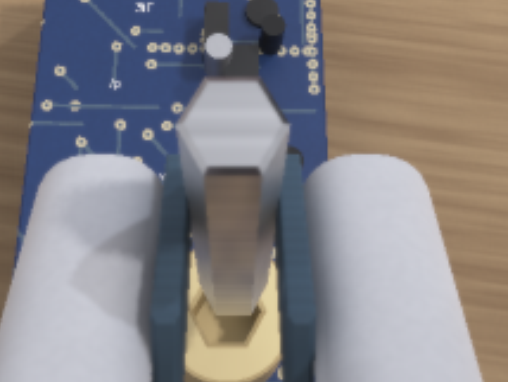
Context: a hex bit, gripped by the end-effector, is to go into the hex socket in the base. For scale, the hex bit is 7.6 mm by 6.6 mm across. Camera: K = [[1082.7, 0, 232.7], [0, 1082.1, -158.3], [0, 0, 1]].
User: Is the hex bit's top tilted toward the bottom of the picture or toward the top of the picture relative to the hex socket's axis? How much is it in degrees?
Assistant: Down, 3°
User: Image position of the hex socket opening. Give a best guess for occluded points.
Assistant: (227, 309)
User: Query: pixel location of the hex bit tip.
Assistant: (233, 283)
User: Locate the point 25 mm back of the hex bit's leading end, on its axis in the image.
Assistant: (233, 232)
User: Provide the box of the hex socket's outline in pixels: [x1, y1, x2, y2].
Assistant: [194, 278, 259, 342]
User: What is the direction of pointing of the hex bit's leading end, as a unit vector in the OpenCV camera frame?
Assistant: [0.00, 0.53, 0.85]
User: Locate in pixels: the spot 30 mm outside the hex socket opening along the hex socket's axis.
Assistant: (240, 242)
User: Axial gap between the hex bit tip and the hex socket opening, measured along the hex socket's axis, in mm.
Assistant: Unclear from nearly end-on: about 10 to 25 mm. A look from the side would settle it.
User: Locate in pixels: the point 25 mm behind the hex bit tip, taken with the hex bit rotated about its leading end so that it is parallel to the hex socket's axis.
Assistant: (246, 218)
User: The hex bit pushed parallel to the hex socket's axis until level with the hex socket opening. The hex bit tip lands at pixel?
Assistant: (228, 308)
